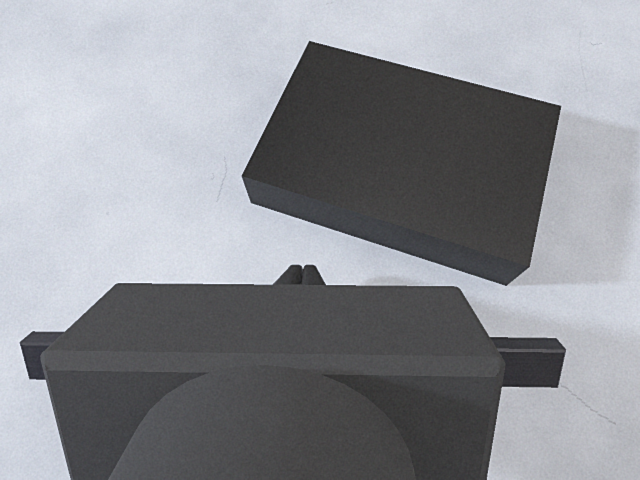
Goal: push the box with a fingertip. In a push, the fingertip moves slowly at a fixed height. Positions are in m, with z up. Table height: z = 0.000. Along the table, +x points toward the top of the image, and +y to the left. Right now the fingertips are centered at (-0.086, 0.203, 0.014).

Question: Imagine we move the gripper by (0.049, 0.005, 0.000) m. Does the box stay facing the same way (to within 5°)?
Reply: No

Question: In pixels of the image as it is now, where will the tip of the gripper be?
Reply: (291, 155)

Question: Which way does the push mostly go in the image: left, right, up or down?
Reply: up

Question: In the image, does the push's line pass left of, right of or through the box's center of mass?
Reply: Left of it

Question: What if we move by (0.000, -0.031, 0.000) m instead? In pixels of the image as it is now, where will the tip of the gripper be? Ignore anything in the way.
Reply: (390, 272)

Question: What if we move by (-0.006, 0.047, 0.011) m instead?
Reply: (158, 281)

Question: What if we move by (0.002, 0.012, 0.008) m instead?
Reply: (267, 259)
